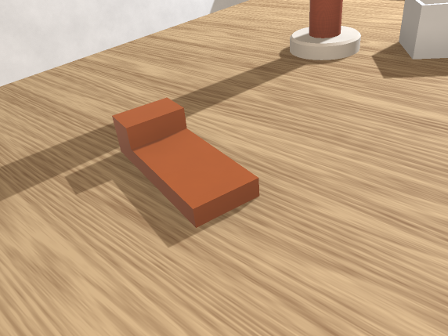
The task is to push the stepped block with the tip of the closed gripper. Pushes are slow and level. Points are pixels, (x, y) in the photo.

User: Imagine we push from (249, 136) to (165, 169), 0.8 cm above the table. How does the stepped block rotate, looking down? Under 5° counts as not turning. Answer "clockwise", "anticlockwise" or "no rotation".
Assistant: clockwise
